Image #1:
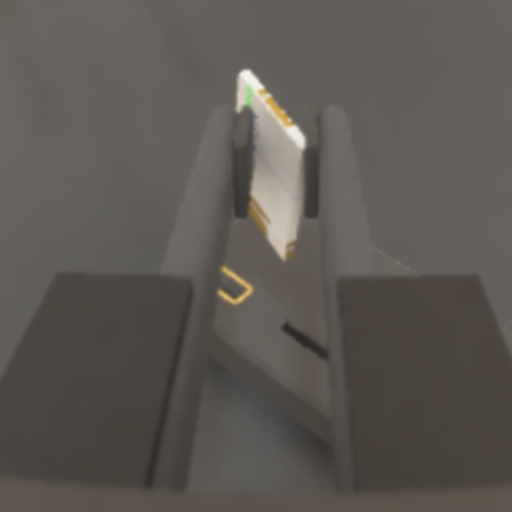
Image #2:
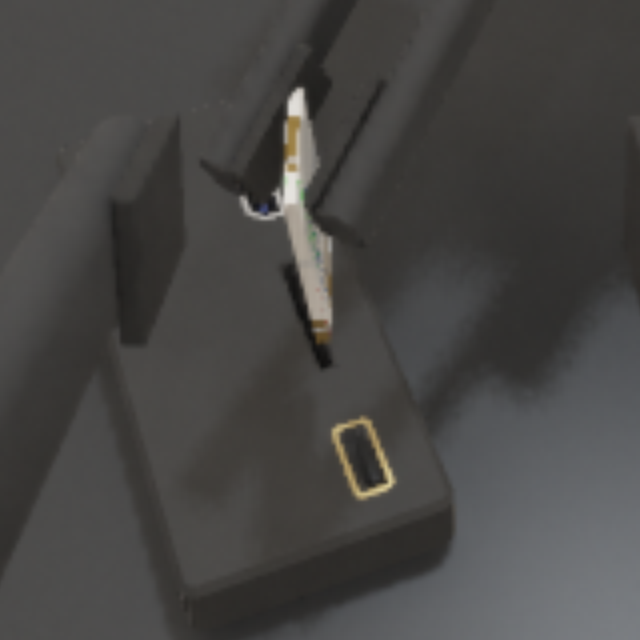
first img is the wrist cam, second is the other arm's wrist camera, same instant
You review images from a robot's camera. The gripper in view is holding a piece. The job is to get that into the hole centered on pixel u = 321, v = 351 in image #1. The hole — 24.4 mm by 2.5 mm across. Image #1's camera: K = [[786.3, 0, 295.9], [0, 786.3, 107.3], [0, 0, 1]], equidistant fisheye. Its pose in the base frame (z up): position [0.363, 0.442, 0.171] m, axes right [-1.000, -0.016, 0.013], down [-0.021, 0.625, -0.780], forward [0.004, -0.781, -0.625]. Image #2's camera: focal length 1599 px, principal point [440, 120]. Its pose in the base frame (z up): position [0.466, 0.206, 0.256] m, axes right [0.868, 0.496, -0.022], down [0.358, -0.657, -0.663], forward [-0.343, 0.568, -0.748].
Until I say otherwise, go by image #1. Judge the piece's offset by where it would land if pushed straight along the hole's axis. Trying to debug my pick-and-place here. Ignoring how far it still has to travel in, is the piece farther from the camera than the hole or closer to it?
Farther

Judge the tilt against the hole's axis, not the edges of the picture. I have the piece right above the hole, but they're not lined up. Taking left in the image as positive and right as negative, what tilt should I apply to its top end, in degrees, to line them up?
6°

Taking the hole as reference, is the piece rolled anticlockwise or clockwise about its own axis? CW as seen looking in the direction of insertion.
Clockwise

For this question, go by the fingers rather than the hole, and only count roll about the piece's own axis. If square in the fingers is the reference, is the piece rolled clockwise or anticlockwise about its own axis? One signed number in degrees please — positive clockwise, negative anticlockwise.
-31
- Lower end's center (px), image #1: [259, 220]
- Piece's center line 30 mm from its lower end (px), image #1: [273, 115]
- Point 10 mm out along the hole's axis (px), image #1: [323, 327]
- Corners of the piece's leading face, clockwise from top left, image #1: [229, 184], [237, 182], [292, 257], [283, 261]
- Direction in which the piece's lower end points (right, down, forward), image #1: [-0.12, 0.76, 0.64]
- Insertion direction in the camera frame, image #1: [-0.01, 0.78, 0.63]
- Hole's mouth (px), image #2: [306, 313]
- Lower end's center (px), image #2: [325, 283]
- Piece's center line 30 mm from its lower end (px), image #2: [294, 153]
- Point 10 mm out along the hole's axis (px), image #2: [301, 281]
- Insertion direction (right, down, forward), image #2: [0.02, 0.66, 0.75]
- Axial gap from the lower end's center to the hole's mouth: 33 mm
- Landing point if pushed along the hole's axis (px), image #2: [339, 394]
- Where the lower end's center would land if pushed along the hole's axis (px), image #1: [262, 311]

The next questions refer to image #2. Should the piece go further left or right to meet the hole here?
left

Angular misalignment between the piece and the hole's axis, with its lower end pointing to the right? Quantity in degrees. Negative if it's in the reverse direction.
4

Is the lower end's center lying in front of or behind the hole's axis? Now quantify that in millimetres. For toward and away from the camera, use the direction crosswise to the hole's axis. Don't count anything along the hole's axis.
In front, 18 mm

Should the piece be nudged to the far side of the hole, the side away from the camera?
Yes

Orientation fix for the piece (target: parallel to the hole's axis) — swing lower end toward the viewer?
No
